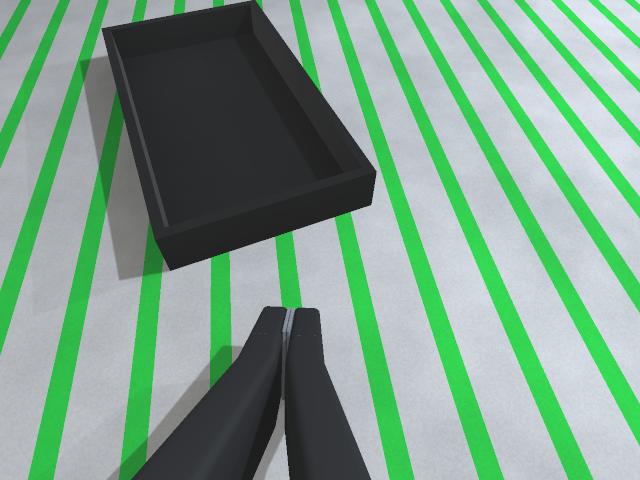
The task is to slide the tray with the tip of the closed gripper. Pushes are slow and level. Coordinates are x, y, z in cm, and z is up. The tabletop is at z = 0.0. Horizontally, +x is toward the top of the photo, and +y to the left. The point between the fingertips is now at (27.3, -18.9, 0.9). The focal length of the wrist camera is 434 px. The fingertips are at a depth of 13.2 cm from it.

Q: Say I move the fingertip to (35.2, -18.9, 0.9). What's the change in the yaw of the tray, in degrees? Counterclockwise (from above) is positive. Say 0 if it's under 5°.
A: 11

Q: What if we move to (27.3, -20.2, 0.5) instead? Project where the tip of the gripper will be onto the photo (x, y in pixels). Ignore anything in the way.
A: (332, 345)

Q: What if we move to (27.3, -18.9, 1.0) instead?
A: (290, 338)
